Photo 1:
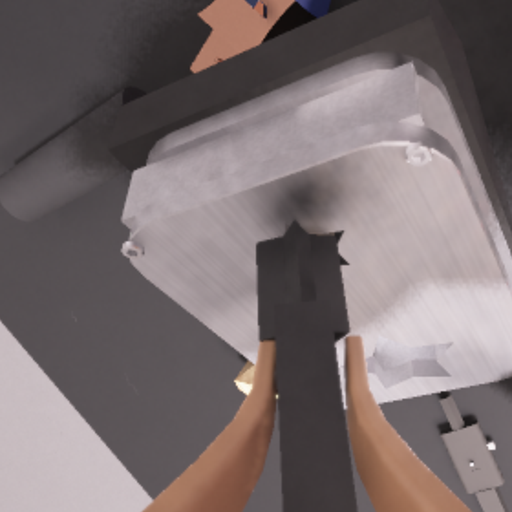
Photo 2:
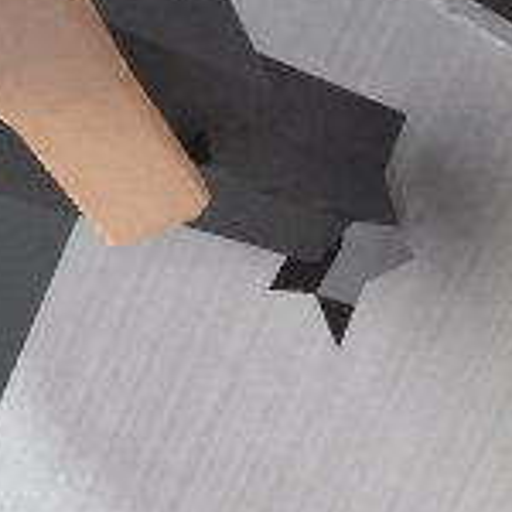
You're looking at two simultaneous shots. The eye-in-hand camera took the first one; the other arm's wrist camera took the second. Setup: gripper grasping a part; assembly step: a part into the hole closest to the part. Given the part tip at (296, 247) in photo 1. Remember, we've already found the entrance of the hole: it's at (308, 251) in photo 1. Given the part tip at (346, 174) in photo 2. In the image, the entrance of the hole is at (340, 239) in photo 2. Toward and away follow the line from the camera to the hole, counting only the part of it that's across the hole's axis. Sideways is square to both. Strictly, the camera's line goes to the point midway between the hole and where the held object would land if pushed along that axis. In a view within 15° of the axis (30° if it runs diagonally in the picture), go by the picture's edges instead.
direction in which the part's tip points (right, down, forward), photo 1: [-0.09, -0.76, 0.64]

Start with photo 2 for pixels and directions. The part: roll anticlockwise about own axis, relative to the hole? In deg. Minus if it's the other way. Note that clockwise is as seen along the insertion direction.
-25

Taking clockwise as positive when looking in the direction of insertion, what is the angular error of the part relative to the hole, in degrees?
25°

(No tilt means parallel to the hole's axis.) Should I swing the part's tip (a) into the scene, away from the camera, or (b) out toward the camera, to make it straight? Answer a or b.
b

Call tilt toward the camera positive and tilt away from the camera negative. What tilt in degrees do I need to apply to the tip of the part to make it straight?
+6°
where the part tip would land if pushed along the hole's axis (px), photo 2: (370, 183)
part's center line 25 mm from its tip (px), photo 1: (305, 347)
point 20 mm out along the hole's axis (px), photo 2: (175, 187)

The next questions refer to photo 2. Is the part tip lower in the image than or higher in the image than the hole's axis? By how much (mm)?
6.0 mm higher
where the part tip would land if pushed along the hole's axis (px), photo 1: (297, 235)

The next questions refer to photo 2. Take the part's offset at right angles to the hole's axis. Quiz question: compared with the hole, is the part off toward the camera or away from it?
Toward it

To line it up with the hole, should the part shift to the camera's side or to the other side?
the other side
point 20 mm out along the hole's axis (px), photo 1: (307, 329)

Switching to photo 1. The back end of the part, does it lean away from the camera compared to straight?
No
